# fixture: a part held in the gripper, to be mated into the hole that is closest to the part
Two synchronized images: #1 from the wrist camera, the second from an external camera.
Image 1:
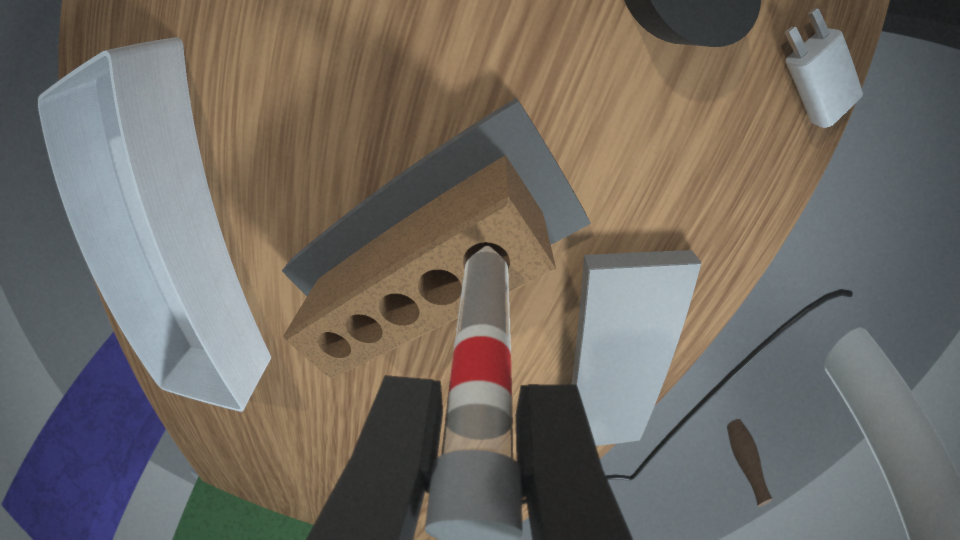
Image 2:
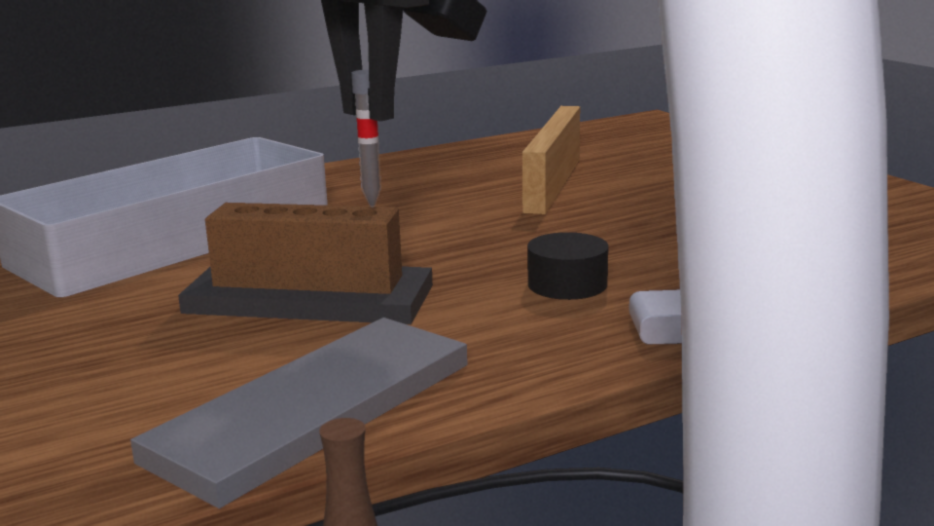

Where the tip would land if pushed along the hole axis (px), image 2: (372, 210)
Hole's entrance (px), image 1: (486, 262)
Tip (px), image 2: (372, 206)
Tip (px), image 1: (487, 250)
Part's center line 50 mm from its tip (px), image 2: (367, 131)
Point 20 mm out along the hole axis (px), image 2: (362, 183)
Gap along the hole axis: 2.8 mm
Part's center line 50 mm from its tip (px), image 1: (481, 367)
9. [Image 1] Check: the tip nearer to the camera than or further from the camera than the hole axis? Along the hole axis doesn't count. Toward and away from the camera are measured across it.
Nearer
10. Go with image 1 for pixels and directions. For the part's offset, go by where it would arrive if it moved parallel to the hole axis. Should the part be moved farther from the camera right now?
Yes
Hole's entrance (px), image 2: (364, 213)
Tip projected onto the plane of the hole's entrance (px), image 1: (487, 246)
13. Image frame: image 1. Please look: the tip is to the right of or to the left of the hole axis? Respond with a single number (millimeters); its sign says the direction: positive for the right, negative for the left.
+0.1
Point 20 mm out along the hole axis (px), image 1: (484, 298)
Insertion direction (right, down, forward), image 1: [0.02, -0.55, 0.83]
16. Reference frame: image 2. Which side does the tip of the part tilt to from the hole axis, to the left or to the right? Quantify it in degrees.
0.0°
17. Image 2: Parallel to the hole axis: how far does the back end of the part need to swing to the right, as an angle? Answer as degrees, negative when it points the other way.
0.0
